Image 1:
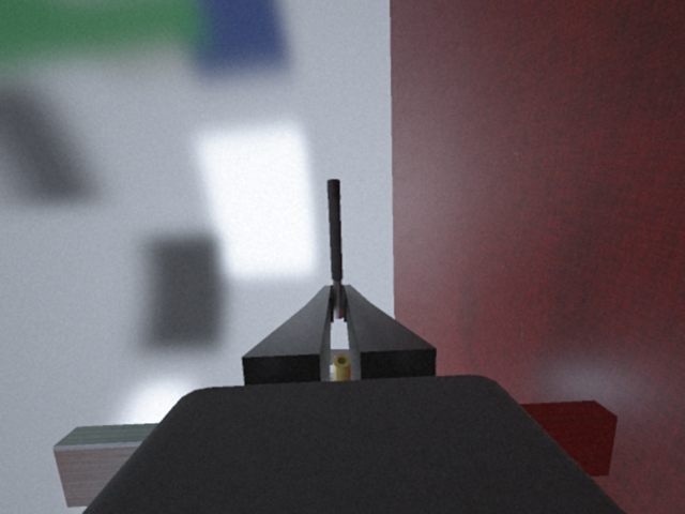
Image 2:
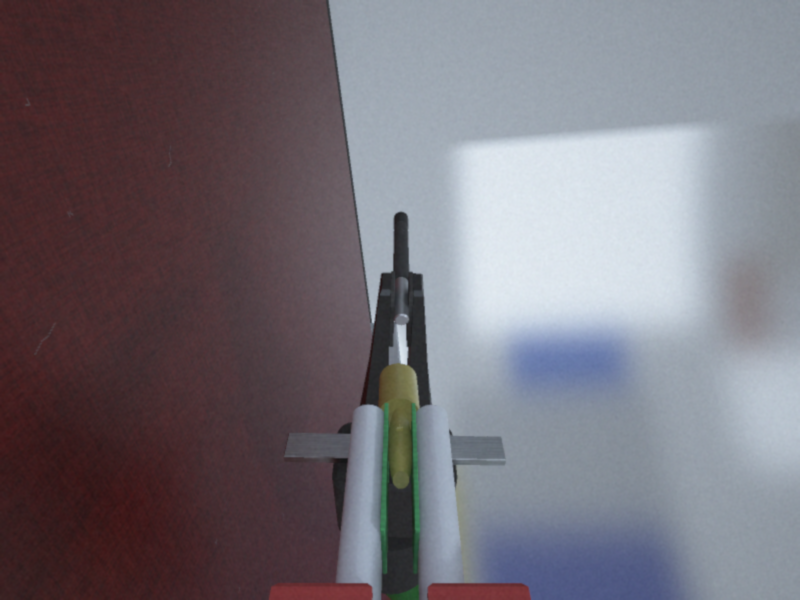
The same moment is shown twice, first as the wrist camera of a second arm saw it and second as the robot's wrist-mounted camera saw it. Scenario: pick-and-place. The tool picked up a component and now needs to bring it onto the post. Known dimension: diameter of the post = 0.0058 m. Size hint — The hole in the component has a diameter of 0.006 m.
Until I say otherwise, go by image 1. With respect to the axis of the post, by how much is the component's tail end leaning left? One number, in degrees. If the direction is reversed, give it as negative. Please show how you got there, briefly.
Leading end at (341, 360)
10 mm back along its center line: (342, 371)
If it were straight, that would be at (342, 373)
The difference has a component of 0.2 px left
At about 1.46 px/mm, that's 0.2 / 1.46 = 0.1 mm
Its tail end leans asin(0.1 / 10) = 1° that way, so its leading end points right
Final answer: 1
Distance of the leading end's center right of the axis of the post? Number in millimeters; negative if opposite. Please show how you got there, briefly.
Leading end at (341, 360), post at (338, 318)
Gap along the axis ≈ 30.5 mm
Pushed straight on, it lands at (340, 318)
Its miss has a component of 1.8 px right
Scale that way ≈ 1.54 px/mm
Offset = 1.8 / 1.54 = 1.2 mm
Final answer: 1.2
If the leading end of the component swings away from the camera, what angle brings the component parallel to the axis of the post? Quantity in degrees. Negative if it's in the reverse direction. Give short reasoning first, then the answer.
Leading end at (341, 360)
10 mm back along its center line: (342, 371)
If it were straight, that would be at (342, 373)
The difference has a component of 2.4 px away from the camera
At about 0.93 px/mm, that's 2.4 / 0.93 = 2.6 mm
Its tail end leans asin(2.6 / 10) = 15° that way, so its leading end points towards the camera
Final answer: 15
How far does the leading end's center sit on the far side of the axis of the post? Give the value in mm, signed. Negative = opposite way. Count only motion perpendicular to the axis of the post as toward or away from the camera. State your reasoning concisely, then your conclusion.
Image 1: leading end at (341, 360), post at (338, 318)
Image 2: leading end at (398, 378), post at (401, 320)
Let g be the gap along the axis, d the offset away from image 1's camera, and s the offset to the right in image 1
s ≈ 1.2 mm
In image 1 it looks 27.7 mm out along the axis: 0.91 g - 0.42 d = 27.7
In image 2 it looks 19.4 mm out along the axis: 0.64 g - 0.77 d - 0.02 s = 19.4
Solving: g = 30.5 mm, d = 0.1 mm
Final answer: 0.1
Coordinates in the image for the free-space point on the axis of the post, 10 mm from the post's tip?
(339, 332)
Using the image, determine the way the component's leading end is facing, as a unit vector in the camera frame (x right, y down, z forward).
[-0.01, -0.90, -0.44]
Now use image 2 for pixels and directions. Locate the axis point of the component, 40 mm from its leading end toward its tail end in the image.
(400, 464)
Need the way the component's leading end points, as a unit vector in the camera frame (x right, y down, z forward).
[-0.02, -0.38, 0.92]
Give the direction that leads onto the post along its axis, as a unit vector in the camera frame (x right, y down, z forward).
[0.00, -0.60, 0.80]
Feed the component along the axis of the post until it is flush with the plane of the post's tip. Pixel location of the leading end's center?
(398, 320)
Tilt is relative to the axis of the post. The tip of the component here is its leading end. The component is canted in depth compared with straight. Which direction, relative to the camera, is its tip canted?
Away from the camera
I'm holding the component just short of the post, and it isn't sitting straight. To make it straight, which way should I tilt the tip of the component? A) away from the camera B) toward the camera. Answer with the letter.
B
